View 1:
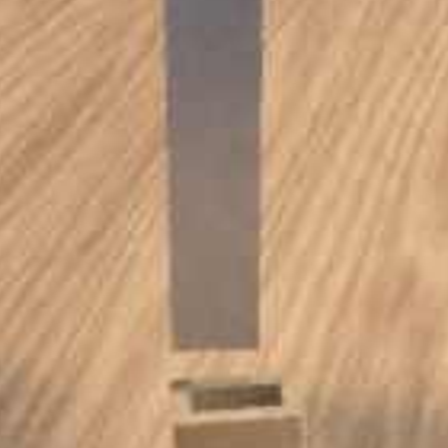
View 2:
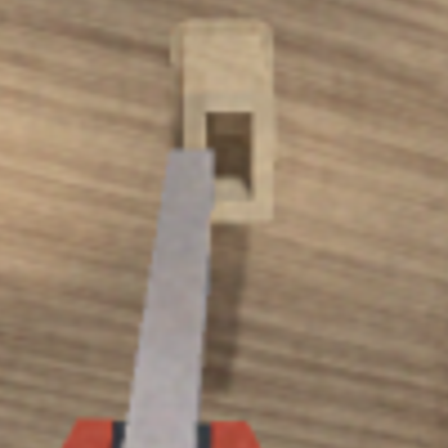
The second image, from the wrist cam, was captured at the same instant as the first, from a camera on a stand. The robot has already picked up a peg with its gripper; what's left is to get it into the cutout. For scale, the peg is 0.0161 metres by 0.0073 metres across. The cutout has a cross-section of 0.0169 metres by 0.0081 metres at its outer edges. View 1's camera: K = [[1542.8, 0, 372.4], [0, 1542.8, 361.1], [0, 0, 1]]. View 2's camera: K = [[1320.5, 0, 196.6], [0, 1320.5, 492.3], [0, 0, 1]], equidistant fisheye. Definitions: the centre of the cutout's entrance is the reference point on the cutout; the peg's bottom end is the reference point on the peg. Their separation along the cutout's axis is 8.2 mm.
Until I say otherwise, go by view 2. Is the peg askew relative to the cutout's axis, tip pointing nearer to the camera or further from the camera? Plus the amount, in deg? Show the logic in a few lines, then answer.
If it were straight, the peg would be seen about 24° from end-on
It's seen about 21° from end-on
Its rear end leans 24 - 21 = 3° nearer to the camera, so its tip points further from the camera
Final answer: Further, 3°
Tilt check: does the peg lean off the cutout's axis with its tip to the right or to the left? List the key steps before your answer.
Tip at (190, 195)
50 mm back along its center line: (176, 331)
If it were straight, that would be at (195, 347)
The difference has a component of 17.9 px to the left
At about 7.49 px/mm, that's 17.9 / 7.49 = 2.4 mm
Its rear end leans asin(2.4 / 50) = 3° that way, so its tip points to the right
Final answer: Right
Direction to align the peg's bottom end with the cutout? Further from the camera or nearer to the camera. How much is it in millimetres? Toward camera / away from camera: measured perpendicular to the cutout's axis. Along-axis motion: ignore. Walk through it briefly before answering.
View 2: tip at (190, 195), cutout at (229, 158)
View 1: tip at (215, 341), cutout at (236, 397)
Let g be the gap along the axis, d the offset away from view 2's camera, and s the offset to the right in view 2
s ≈ -7.0 mm
In view 2 it looks 5.5 mm out along the axis: 0.38 g + 0.92 d + 0.04 s = 5.5
In view 1 it looks 10.5 mm out along the axis: 0.84 g - 0.05 d - 0.53 s = 10.5
Solving: g = 8.3 mm, d = 2.9 mm
Final answer: Nearer, 2.9 mm
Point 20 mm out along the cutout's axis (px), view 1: (231, 302)
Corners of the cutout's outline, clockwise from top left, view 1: (190, 389), (279, 382), (283, 405), (191, 412)
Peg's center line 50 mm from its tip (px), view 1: (213, 82)
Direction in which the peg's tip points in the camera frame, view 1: [-0.04, 0.88, 0.47]
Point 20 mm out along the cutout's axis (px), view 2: (234, 206)
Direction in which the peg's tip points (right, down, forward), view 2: [0.03, -0.56, 0.83]
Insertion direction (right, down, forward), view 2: [-0.02, -0.60, 0.80]
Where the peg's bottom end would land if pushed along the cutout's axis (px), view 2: (189, 175)
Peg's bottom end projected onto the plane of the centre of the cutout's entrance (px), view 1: (217, 379)
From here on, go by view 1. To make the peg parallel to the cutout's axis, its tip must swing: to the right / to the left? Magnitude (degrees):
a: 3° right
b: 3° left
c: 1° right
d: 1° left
a
